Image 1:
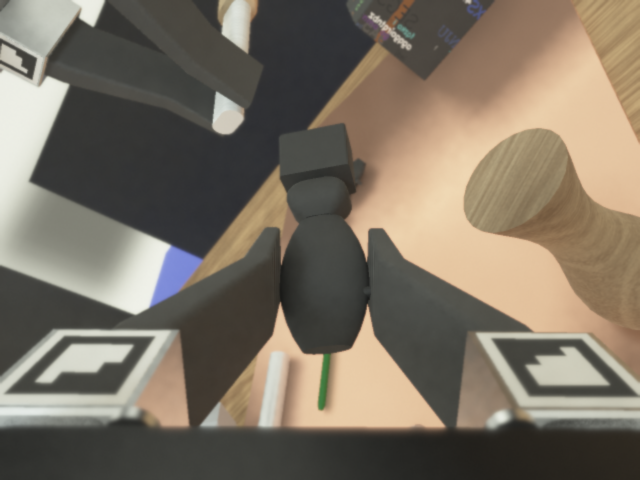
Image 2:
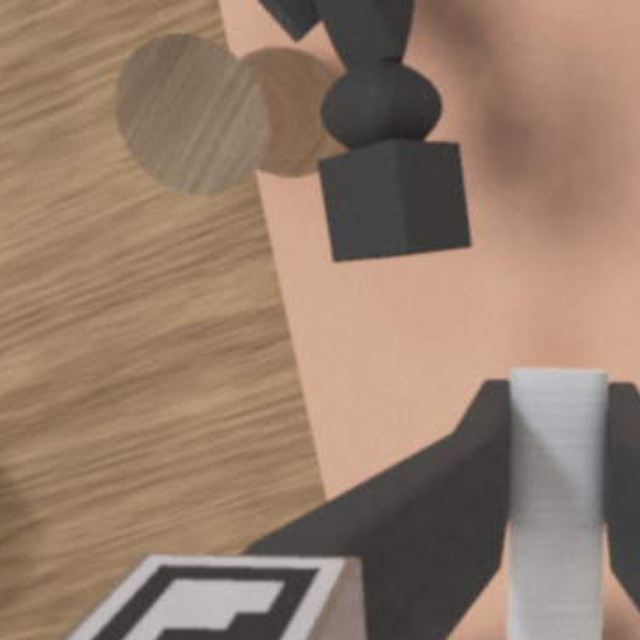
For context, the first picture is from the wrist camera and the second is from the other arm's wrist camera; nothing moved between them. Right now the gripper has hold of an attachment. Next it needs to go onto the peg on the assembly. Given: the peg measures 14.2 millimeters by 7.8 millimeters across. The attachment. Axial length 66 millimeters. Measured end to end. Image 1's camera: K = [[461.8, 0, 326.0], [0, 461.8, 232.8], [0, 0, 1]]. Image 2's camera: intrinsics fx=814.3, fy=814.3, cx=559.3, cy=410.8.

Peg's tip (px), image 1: (227, 122)
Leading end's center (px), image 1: (316, 143)
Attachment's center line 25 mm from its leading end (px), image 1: (320, 208)
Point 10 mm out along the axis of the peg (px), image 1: (225, 146)
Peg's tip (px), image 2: (559, 370)
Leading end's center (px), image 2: (401, 255)
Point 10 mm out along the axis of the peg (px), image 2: (561, 300)
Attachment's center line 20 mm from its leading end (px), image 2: (384, 128)
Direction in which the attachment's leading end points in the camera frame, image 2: [0.11, 0.98, 0.19]
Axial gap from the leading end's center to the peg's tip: 16.8 mm
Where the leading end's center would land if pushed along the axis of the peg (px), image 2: (402, 357)
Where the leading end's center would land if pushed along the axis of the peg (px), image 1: (316, 101)
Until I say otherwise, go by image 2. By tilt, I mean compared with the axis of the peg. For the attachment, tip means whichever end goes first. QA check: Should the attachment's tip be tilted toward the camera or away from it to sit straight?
The tip should be tilted 3° toward the camera.
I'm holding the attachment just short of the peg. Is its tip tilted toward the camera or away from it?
Away from the camera.
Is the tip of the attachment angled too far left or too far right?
Too far right
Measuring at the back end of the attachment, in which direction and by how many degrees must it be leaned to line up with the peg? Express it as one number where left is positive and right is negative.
-8°
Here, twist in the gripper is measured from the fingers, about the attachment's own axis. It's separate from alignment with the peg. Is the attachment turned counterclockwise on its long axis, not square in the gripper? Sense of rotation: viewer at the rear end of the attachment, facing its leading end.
Yes
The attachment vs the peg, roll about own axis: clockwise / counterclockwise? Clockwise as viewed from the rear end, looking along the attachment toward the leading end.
Clockwise
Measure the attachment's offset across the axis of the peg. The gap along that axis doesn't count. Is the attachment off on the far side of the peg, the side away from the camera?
Yes
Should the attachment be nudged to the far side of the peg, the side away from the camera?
No
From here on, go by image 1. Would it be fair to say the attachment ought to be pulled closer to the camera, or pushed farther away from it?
pushed
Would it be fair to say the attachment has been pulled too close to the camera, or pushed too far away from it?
pulled
